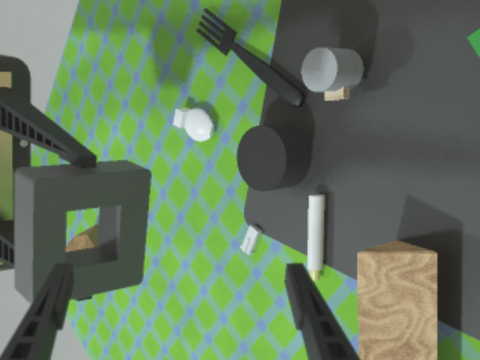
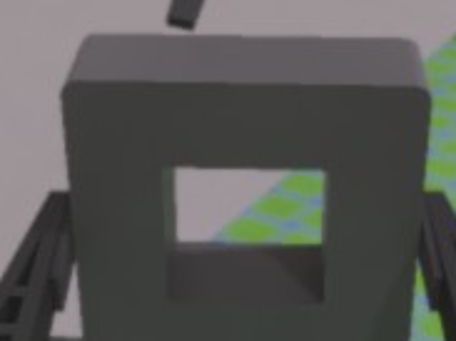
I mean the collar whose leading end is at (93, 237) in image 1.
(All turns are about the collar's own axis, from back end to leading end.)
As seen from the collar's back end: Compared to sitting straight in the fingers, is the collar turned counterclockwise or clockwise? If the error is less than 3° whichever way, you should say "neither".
neither
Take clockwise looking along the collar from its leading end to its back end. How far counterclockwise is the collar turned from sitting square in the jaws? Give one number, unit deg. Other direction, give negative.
0
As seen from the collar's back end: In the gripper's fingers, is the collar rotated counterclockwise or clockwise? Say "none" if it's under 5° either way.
none
